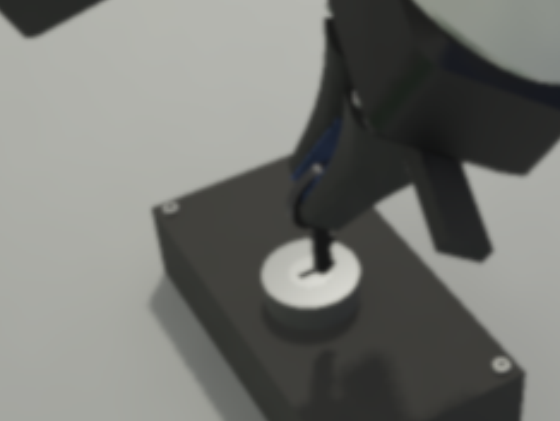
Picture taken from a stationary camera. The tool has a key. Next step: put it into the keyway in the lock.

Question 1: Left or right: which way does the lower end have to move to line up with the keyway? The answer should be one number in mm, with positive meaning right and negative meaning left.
-4.8
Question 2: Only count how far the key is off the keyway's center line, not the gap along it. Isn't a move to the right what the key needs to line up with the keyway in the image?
No
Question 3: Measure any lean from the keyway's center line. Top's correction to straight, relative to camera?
9° away from the camera.
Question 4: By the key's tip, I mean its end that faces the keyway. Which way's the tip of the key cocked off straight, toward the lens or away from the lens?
Away
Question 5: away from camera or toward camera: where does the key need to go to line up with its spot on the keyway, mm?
away from camera, 11.8 mm
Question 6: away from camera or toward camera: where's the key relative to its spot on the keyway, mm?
toward camera, 11.8 mm
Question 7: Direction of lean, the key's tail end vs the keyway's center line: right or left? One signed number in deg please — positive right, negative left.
0
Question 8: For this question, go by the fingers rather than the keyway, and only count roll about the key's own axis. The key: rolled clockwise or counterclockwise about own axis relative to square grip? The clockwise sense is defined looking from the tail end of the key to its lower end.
counterclockwise
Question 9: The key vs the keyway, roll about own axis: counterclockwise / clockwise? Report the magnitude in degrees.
Hard to tell from this view: probably between 16° clockwise and 17° counterclockwise. I'd look again from closer, or from another side.
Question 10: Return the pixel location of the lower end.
[325, 271]
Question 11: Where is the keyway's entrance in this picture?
[310, 272]
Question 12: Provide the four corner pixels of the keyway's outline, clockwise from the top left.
[297, 274], [320, 264], [324, 269], [300, 279]
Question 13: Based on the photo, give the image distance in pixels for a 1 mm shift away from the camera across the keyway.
2.1
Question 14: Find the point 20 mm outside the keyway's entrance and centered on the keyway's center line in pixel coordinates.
[306, 226]
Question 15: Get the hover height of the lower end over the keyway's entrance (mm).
11.0 mm
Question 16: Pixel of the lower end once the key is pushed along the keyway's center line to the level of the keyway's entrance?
[327, 296]
